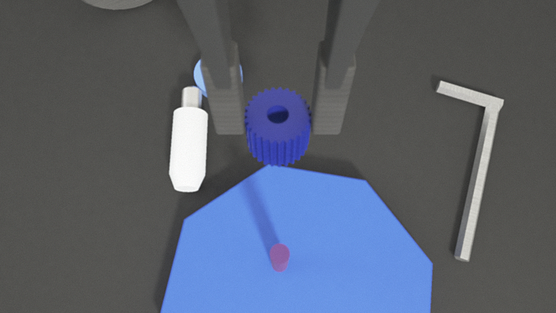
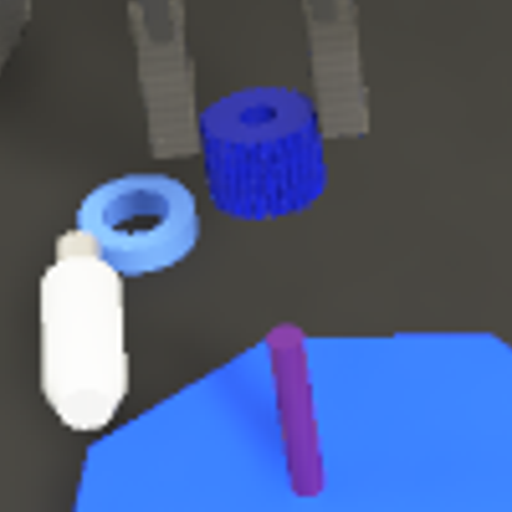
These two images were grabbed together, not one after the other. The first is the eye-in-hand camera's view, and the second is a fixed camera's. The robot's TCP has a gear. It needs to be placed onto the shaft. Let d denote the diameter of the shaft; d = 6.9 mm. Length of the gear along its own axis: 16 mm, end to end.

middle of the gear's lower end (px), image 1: (277, 139)
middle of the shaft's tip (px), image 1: (279, 253)
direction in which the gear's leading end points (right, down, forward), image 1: [0.00, 0.48, 0.88]
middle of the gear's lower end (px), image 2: (268, 189)
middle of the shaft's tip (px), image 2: (285, 337)
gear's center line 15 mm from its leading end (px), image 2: (258, 121)
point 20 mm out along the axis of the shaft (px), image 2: (272, 255)
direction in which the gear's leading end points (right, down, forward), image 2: [0.10, 0.84, 0.53]
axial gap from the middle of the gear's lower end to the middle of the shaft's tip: 2.8 mm
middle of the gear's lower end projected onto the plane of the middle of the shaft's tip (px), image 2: (269, 200)
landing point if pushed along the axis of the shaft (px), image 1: (277, 142)
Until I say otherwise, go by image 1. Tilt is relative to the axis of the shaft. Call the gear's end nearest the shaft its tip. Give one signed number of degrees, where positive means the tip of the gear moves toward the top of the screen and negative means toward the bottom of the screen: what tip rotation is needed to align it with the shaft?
9
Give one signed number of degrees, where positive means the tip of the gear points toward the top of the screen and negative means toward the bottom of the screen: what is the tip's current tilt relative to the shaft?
-9
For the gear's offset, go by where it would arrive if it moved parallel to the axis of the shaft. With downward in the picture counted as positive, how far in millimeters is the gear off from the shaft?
-40.7 mm
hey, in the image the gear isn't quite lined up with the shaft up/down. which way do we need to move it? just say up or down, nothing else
down
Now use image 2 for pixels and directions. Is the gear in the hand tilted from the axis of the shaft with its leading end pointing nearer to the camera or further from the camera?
nearer
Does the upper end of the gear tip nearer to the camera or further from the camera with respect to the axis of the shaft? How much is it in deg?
further, 9 degrees
